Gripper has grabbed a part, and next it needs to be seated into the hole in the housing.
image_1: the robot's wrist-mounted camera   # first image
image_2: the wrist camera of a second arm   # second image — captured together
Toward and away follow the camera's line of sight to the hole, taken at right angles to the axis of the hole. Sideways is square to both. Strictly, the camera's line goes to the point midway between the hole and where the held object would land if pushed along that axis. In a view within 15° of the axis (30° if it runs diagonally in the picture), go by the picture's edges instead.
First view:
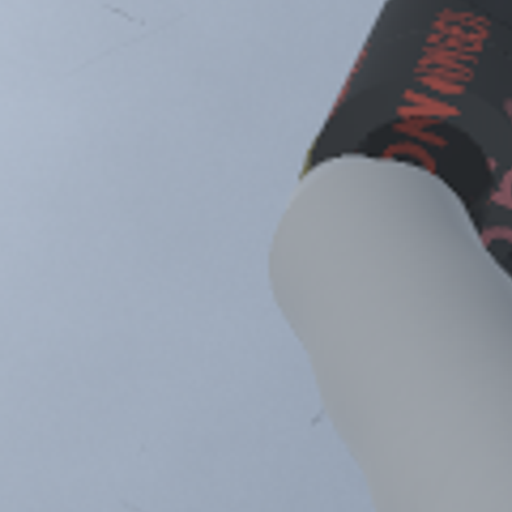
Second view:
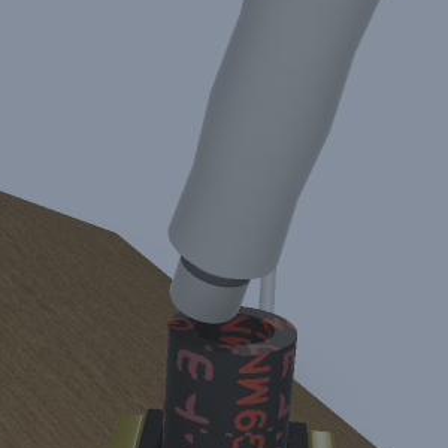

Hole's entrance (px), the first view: [420, 185]
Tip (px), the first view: [348, 215]
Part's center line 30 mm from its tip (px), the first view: [460, 413]
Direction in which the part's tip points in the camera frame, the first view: [-0.32, -0.28, 0.91]
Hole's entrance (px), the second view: [232, 328]
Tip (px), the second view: [203, 300]
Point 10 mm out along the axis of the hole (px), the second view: [239, 236]
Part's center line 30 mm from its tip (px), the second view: [293, 44]
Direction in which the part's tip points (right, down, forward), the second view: [-0.28, 0.80, 0.53]
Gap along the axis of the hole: 2 mm
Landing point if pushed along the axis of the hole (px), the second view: [202, 316]
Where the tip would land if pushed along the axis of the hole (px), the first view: [353, 204]

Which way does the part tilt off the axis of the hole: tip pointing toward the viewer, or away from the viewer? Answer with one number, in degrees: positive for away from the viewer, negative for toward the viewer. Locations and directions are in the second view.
16

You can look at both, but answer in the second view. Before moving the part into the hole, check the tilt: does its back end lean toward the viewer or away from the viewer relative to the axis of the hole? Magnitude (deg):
Toward, 16°

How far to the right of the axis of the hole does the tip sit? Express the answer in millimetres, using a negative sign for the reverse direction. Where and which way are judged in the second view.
-3

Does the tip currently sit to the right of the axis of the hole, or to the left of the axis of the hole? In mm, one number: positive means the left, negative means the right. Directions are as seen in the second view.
3

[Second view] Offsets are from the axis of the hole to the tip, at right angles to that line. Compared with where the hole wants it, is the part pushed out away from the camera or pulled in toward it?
Pushed out

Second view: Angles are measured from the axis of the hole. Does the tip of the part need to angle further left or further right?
Further right

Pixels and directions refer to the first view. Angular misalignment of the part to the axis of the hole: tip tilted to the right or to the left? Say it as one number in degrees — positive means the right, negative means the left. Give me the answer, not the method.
-18

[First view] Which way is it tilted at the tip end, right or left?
left
